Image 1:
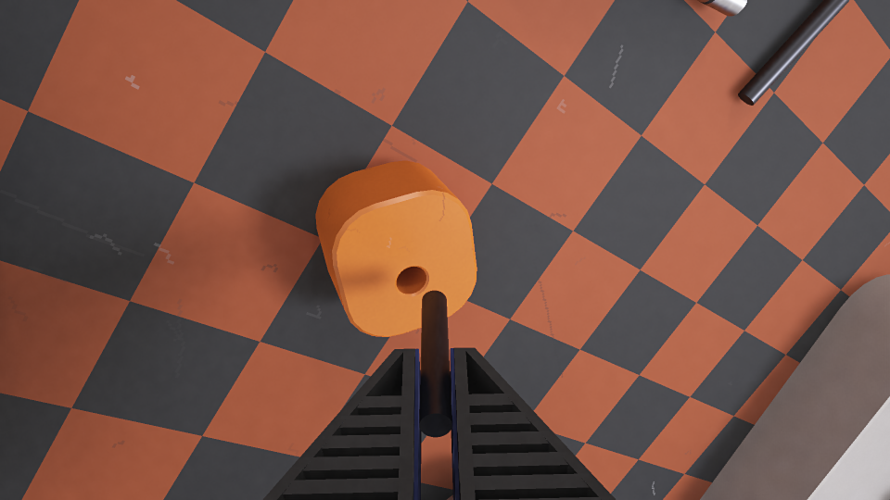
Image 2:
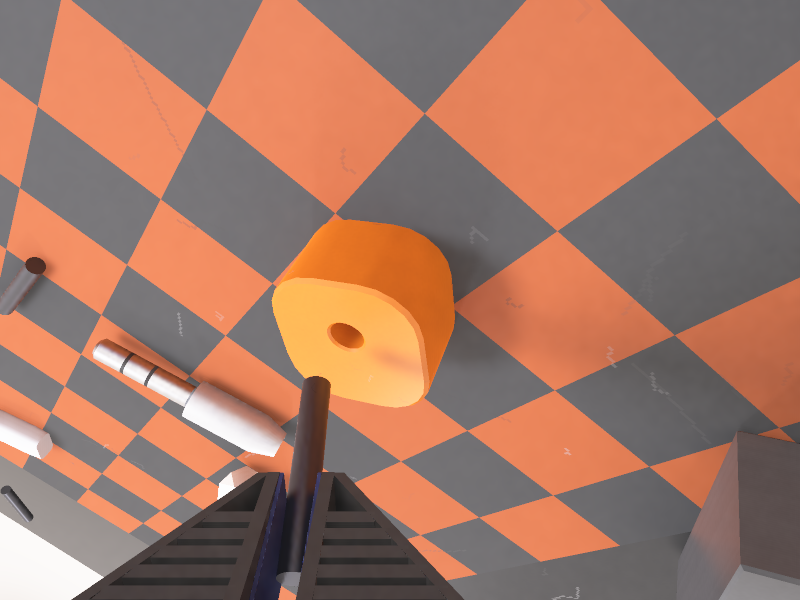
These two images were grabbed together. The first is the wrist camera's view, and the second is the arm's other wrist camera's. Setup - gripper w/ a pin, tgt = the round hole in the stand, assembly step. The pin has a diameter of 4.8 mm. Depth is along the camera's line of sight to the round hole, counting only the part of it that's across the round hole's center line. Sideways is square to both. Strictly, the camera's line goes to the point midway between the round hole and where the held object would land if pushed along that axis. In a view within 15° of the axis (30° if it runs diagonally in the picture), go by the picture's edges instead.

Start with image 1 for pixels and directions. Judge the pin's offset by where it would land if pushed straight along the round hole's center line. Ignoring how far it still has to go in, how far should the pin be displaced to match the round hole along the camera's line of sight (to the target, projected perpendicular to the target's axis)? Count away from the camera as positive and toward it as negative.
+1 mm
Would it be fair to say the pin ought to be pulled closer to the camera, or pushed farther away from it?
pushed
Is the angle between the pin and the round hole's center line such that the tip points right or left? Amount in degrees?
18° right
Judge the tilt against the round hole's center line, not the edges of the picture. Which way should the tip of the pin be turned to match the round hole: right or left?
Left
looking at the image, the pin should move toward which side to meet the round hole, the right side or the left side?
the left side
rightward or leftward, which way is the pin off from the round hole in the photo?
rightward
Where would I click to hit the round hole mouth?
(412, 281)
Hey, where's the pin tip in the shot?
(434, 300)
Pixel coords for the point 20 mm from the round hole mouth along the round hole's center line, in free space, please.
(446, 336)
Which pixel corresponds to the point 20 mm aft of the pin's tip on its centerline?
(435, 368)
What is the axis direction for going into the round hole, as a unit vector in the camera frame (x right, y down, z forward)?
[-0.35, -0.45, 0.82]
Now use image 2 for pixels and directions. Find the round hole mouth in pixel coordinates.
(346, 337)
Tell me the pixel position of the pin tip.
(316, 384)
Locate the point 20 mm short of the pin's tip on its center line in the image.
(304, 492)
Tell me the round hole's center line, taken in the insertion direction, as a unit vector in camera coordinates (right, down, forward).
[0.33, -0.67, 0.67]
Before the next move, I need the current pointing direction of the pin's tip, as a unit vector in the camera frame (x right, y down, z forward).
[0.00, -0.70, 0.71]
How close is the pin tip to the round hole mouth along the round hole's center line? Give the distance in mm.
10 mm
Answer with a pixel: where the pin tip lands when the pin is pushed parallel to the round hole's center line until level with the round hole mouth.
(341, 341)
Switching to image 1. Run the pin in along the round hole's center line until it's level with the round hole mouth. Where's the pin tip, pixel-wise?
(417, 274)
